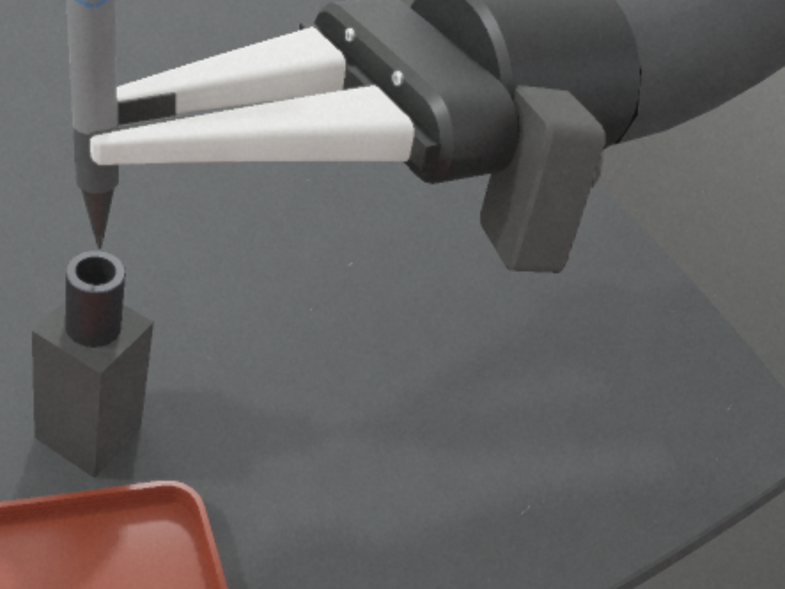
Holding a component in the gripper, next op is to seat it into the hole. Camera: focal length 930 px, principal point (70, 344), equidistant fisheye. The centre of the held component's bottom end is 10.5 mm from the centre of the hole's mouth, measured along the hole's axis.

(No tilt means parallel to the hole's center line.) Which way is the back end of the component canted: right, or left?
It's canted left.

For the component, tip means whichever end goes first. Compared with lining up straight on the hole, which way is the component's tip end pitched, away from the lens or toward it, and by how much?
Toward the lens, 3.6°
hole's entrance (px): (95, 270)
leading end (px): (99, 247)
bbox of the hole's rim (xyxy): [75, 256, 116, 285]
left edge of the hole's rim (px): (75, 269)
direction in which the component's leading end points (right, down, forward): [0.05, 0.70, 0.71]
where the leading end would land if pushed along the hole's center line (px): (98, 268)
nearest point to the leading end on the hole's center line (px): (96, 249)
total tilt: 5.1°
